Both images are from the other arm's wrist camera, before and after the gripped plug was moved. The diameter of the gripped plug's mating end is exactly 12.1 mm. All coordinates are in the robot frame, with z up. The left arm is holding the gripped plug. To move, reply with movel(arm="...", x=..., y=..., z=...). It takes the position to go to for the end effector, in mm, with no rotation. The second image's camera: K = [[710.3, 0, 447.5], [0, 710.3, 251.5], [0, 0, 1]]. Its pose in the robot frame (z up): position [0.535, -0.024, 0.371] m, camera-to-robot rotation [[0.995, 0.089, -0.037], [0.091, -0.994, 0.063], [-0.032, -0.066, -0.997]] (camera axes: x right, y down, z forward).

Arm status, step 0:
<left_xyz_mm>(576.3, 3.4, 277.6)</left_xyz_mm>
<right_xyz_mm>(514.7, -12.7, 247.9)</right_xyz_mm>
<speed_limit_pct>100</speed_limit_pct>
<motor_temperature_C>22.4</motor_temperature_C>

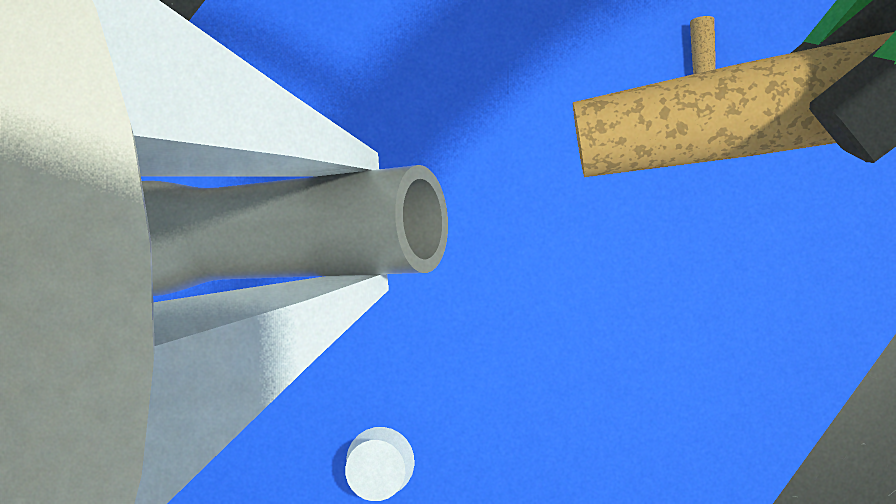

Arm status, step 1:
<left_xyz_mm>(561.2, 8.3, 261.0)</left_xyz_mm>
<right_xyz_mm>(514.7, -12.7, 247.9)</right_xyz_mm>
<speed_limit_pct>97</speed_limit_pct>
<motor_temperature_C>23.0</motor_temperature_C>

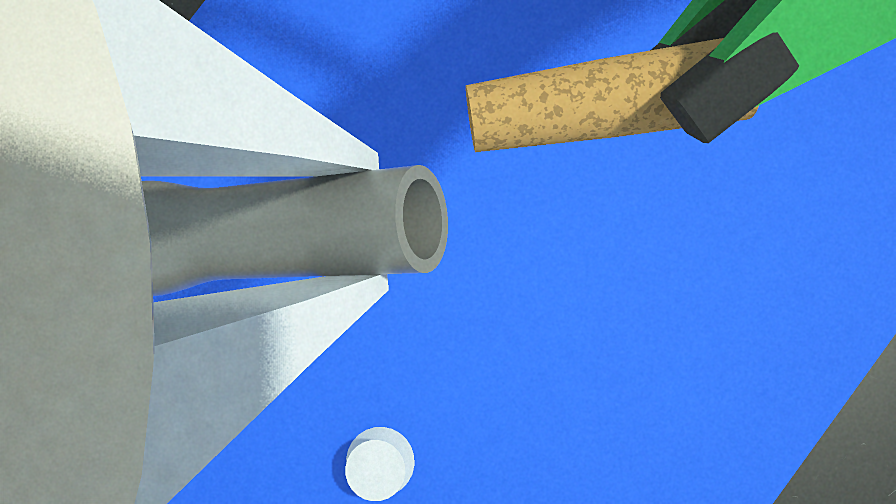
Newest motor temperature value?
23.0 C
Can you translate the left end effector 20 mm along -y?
movel(arm="left", x=561.2, y=-11.7, z=261.0)
